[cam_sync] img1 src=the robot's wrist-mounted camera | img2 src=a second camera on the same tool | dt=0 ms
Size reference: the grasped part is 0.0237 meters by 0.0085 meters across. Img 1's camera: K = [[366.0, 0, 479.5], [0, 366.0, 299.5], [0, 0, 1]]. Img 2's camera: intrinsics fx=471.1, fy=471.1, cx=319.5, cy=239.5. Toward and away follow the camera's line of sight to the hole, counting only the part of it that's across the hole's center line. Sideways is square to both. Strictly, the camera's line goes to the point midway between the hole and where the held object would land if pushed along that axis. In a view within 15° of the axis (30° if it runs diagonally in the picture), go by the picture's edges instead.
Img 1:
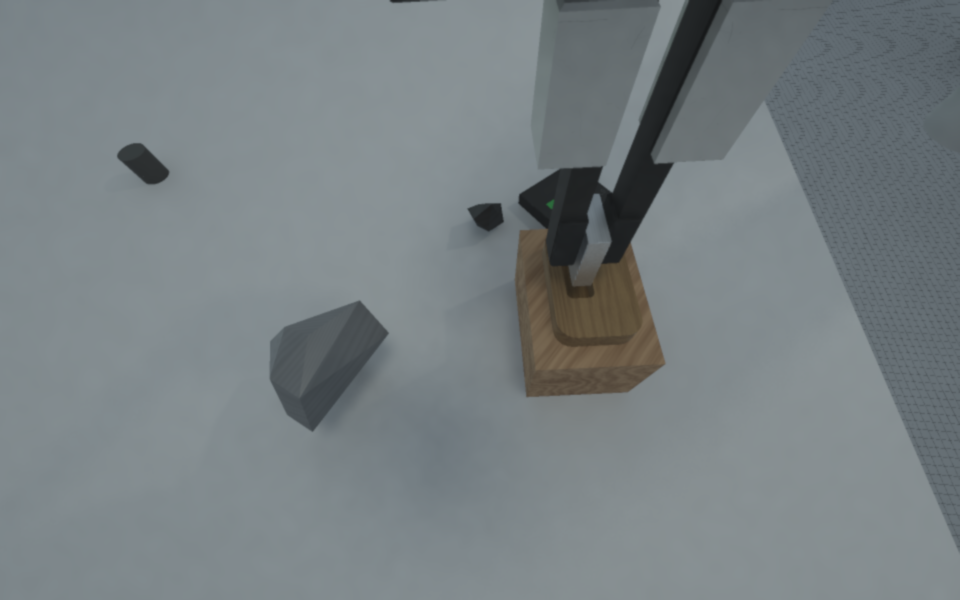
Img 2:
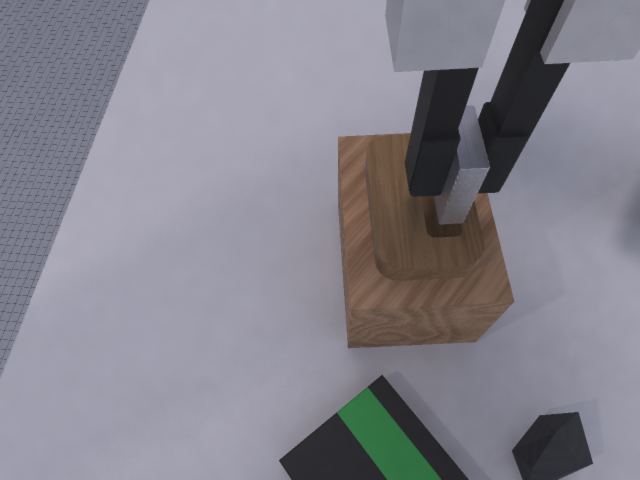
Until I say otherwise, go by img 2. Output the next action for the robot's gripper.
It's lined up and straight, so guide it straight in.
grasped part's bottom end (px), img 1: (577, 263)
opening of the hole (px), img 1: (576, 271)
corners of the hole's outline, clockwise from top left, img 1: (558, 248), (584, 247), (595, 297), (567, 298)
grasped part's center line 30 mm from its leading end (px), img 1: (593, 219)
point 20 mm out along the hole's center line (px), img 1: (586, 246)
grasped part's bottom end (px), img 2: (445, 194)
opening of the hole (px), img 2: (439, 203)
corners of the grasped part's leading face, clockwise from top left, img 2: (428, 168), (451, 166), (463, 223), (438, 224)
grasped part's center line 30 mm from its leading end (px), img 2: (466, 138)
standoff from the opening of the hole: 6.5 mm
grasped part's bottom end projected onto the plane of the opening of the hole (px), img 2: (441, 204)
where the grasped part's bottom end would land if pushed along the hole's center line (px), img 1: (574, 271)
